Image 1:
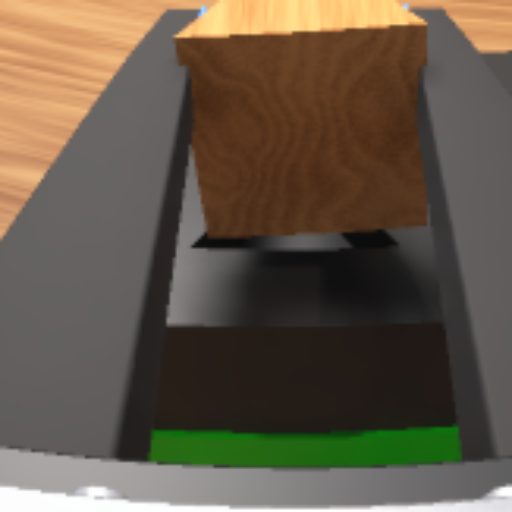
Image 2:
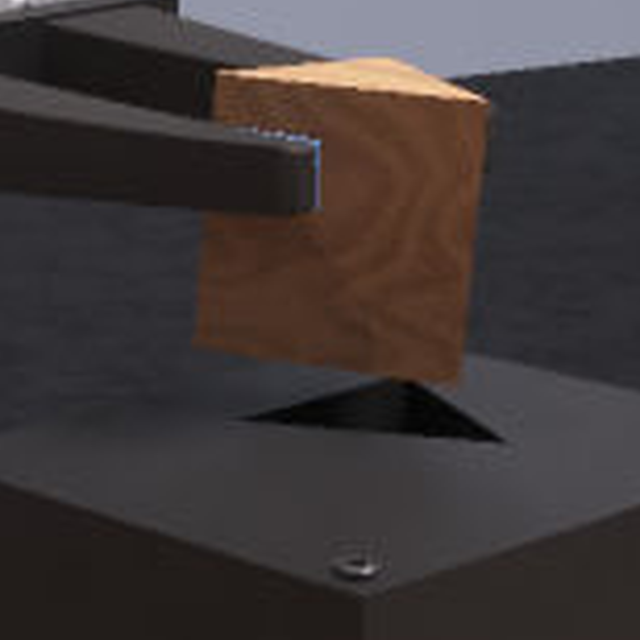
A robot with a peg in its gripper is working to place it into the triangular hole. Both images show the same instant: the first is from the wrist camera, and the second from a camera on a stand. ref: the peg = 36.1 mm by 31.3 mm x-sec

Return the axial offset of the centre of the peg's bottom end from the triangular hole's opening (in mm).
8.8 mm
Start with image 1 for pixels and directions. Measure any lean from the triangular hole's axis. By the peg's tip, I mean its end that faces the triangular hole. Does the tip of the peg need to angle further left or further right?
Further left
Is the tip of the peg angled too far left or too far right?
Too far right
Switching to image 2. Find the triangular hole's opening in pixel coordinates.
[382, 411]
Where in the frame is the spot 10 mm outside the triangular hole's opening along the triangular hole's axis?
[383, 344]
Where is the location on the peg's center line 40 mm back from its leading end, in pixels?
[362, 79]
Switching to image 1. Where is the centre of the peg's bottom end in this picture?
[316, 192]
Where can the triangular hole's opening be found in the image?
[294, 207]
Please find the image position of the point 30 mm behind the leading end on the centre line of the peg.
[304, 52]
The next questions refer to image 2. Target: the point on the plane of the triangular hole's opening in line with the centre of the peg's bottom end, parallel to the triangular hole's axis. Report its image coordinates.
[336, 409]
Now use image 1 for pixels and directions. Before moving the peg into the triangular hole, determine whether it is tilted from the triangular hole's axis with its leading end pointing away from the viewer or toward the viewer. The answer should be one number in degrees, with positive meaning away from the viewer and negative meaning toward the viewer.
-2.7
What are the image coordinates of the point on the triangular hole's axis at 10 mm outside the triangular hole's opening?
[294, 169]
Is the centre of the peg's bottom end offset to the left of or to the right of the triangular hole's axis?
Right
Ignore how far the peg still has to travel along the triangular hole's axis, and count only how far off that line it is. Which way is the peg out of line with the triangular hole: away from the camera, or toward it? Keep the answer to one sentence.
It is out of line toward the camera.
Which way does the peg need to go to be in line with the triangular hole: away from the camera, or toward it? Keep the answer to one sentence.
It needs to go away from the camera.
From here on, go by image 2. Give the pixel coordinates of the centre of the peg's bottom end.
[337, 351]
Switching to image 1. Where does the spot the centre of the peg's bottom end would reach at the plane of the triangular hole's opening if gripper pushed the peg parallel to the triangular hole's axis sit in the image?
[316, 226]
